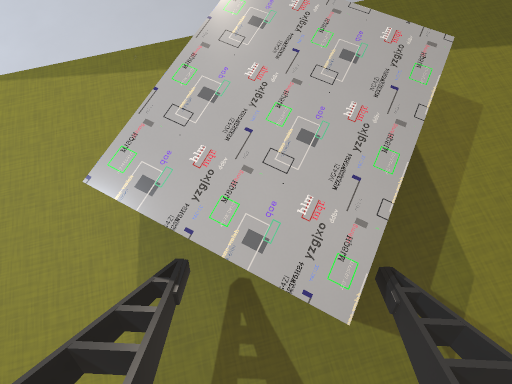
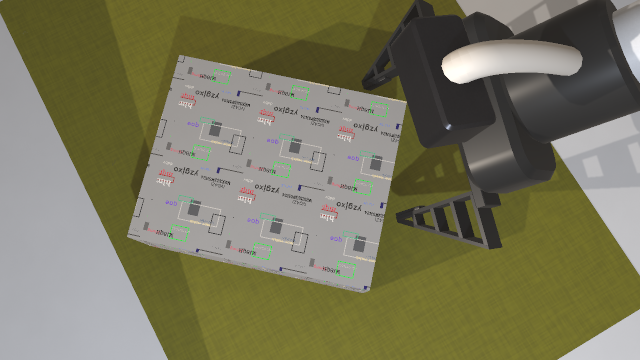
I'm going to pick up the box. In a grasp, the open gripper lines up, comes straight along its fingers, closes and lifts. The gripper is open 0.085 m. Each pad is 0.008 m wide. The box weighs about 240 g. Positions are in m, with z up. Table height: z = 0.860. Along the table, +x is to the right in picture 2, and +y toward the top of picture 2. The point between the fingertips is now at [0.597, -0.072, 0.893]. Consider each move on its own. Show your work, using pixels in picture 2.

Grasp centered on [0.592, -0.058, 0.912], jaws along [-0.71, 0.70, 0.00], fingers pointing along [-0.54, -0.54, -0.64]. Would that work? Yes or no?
Open fingertips: [327, 75] and [425, 167]
Their height above the table: 0.052 m
Way in: clear.
The fingers overlap it by 0.009 m from their tips.
They meet a corner or a slope.
That's too steep for friction to hold.
Answer: No

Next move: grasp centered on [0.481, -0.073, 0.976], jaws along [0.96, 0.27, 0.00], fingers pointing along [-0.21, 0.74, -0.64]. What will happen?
Open fingertips: [91, 131] and [253, 89]
Their height above the table: 0.116 m
Way in: clear.
Between the pads: nothing. They close 0.076 m to the side of it.
Answer: The fingers miss it, and close on air.

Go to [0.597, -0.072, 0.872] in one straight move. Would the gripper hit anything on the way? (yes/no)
Path of the gripper's tip: [382, 150] to [379, 158]
Height above the table: 0.033 m to 0.012 m
Nothing is in the way.
Answer: no
